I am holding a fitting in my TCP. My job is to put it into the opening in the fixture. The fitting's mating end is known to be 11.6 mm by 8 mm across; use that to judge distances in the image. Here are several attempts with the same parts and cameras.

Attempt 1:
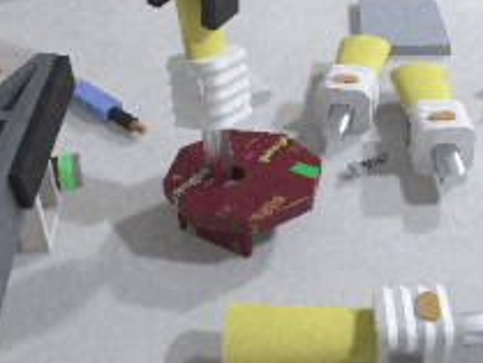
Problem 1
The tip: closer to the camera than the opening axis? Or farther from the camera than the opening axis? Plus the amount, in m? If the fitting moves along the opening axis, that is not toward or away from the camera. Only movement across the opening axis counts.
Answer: 0.0030 m farther
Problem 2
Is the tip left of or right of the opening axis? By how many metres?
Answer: 0.0036 m left
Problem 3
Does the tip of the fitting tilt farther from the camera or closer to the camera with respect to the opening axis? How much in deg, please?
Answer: 12° closer
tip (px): [220, 168]
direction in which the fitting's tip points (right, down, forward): [0.09, 0.98, 0.19]
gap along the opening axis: 0.0012 m

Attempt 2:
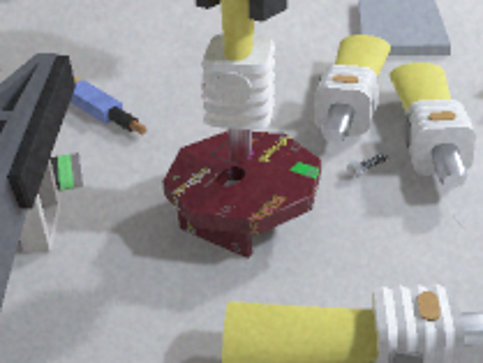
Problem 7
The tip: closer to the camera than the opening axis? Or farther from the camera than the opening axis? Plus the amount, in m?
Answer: 0.0017 m farther
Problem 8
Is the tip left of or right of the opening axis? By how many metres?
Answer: 0.0041 m right
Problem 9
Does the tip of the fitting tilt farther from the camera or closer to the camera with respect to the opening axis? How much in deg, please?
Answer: 0°
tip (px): [240, 157]
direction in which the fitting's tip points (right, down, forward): [-0.02, 0.92, 0.39]
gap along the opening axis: 0.0065 m

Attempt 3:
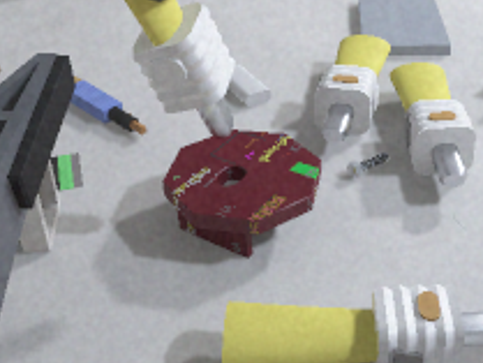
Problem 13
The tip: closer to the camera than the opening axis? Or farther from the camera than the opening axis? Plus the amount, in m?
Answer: 0.0062 m closer
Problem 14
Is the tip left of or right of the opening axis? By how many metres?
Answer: 0.0008 m left
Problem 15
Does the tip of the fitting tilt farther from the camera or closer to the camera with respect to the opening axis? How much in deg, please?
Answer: 5° farther
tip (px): [224, 130]
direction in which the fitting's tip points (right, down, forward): [0.36, 0.81, 0.47]
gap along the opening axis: 0.0240 m

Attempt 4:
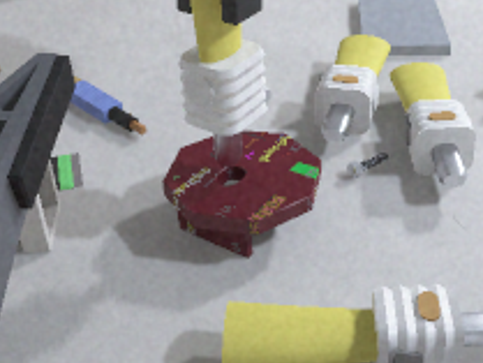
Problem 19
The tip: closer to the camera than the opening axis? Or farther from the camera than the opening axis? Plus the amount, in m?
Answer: 0.0000 m
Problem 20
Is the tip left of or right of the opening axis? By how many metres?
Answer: 0.0000 m
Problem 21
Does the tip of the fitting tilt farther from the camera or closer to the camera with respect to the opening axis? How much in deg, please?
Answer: 0°
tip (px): [229, 161]
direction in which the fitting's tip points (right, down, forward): [0.02, 0.92, 0.38]
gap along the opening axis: 0.0064 m
